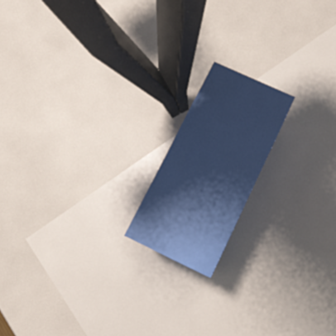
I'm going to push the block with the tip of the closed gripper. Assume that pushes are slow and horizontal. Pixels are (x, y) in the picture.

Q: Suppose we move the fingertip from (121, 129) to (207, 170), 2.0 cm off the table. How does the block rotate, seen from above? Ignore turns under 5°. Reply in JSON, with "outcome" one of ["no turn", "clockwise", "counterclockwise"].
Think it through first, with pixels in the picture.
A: In the picture, it goes mostly right.
The center of mass is at (214, 173).
The push's line passes through the center of mass.
Pushing right, through the center of mass, slides it with almost no turn.
Answer: {"outcome": "no turn"}
